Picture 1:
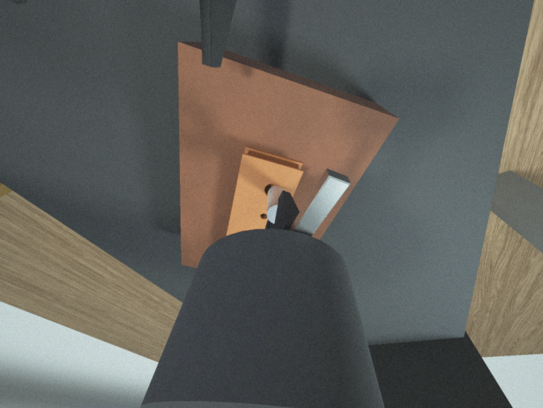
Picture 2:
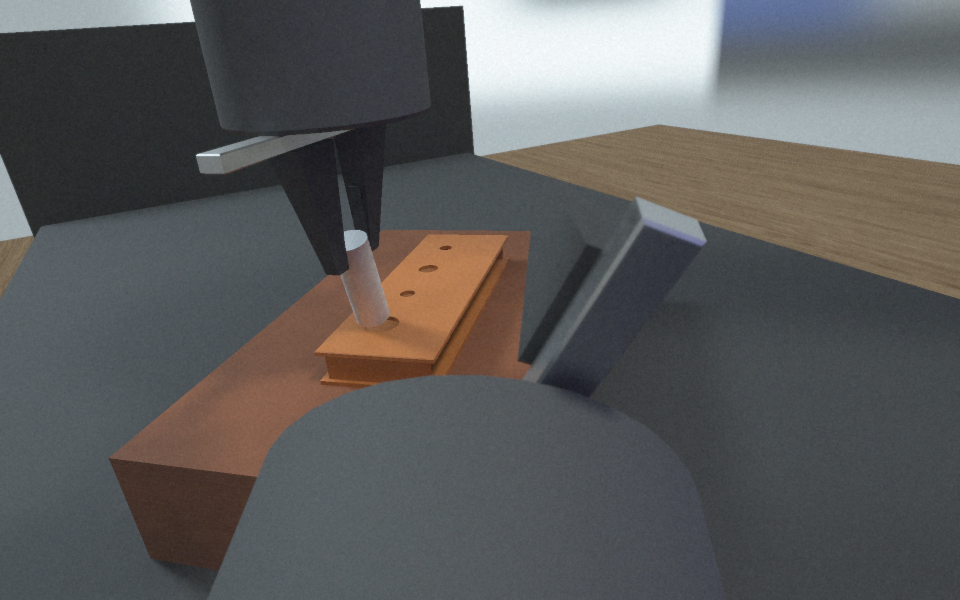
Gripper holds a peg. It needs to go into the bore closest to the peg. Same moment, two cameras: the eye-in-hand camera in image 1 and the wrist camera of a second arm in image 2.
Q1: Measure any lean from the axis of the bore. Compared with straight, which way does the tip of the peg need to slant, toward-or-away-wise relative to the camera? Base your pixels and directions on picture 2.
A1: Toward the camera

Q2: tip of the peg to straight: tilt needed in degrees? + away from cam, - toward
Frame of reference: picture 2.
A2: -14°

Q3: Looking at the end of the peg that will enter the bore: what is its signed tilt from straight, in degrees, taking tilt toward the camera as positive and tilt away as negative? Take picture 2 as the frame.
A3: -14°

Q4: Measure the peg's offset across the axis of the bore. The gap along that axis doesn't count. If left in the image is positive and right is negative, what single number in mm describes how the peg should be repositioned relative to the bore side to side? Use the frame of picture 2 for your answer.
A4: -3.5 mm

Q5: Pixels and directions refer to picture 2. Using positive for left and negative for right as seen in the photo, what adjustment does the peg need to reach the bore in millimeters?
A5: -3.5 mm

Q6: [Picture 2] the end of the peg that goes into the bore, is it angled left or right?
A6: right

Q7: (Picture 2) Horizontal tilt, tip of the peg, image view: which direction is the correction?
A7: Left

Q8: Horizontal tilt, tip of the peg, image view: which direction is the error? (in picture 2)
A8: Right
